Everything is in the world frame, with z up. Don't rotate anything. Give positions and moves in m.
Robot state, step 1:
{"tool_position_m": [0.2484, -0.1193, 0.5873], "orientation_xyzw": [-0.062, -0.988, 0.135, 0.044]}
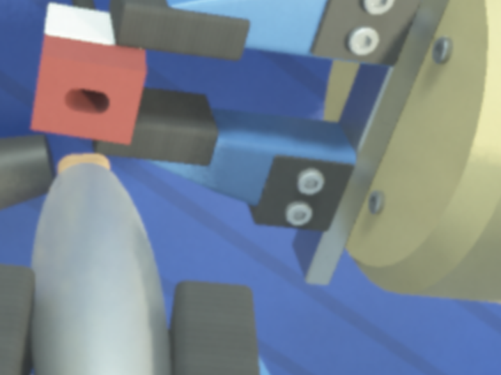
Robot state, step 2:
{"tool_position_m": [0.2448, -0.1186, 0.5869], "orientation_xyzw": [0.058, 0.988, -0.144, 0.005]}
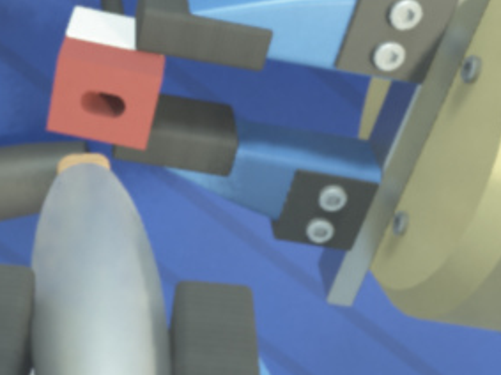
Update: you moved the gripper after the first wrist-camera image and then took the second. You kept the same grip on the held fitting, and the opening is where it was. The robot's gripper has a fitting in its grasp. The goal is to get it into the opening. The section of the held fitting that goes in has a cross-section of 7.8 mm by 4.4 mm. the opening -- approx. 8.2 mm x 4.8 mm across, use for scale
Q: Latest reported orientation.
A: [0.058, 0.988, -0.144, 0.005]
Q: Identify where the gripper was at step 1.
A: [0.2484, -0.1193, 0.5873]
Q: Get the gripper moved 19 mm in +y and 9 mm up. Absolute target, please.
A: [0.2448, -0.0996, 0.5959]
